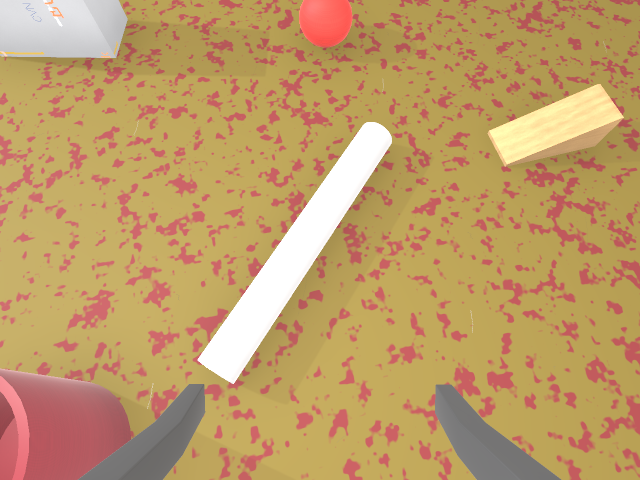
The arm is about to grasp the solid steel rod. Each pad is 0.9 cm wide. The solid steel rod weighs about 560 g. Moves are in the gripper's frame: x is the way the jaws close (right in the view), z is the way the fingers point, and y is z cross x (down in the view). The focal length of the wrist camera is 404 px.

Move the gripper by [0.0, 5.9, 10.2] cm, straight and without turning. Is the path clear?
No

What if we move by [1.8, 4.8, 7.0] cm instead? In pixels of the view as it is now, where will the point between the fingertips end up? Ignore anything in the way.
[357, 421]

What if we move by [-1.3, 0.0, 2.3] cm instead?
[282, 366]
